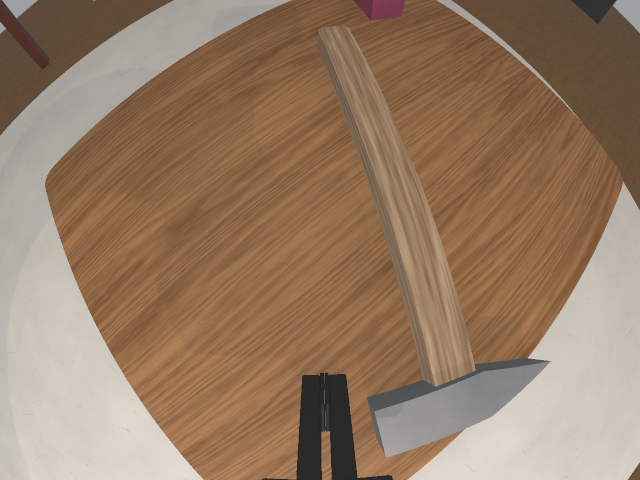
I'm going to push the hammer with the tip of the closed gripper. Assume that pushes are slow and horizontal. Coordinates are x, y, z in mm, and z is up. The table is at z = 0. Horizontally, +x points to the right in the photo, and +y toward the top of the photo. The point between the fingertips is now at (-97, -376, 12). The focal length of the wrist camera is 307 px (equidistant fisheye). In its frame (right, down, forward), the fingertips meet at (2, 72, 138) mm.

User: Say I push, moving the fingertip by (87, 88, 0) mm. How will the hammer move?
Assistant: It slides, and turns clockwise by about 40° (seen from above).

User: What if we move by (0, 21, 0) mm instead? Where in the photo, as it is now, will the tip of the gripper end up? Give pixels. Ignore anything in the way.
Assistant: (324, 345)

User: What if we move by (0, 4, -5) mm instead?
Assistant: (324, 377)

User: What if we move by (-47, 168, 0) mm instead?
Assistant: (251, 99)
